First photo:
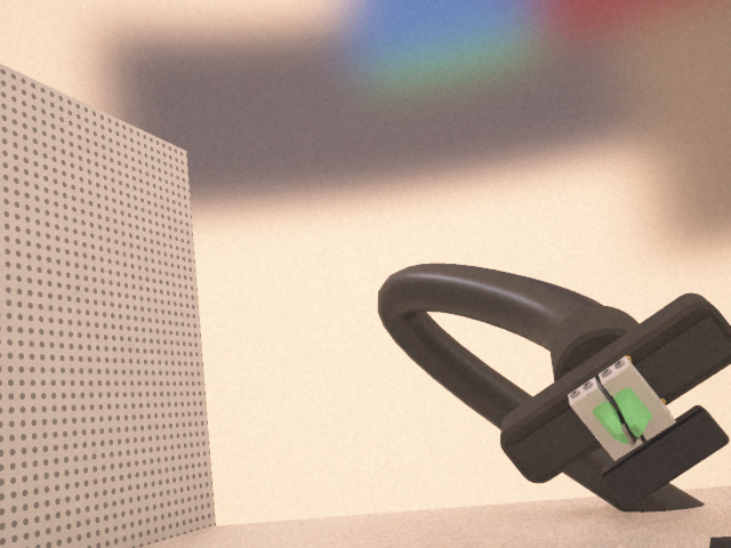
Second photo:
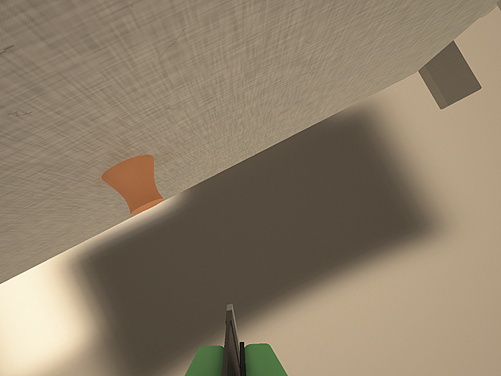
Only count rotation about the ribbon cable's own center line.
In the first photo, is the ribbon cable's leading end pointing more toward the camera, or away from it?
Toward
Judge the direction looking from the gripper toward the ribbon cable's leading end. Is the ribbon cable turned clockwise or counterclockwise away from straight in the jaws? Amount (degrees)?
10° counterclockwise
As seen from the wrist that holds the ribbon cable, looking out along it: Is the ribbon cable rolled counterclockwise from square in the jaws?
Yes
